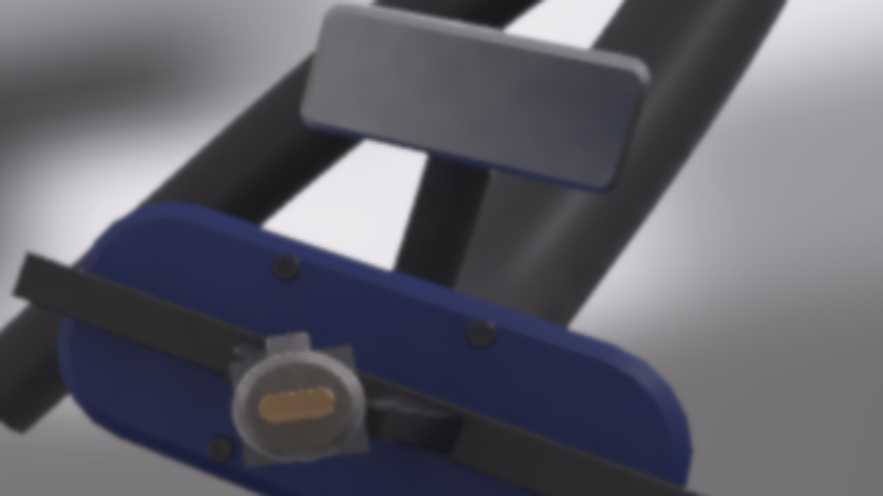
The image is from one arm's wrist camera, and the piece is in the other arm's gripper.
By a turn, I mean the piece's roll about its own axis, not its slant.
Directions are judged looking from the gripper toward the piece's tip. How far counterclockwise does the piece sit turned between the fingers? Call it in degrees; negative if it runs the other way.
-29
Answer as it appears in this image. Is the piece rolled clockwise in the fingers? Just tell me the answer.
No
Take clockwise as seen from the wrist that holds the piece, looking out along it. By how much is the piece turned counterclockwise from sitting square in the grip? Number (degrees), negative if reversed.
-29
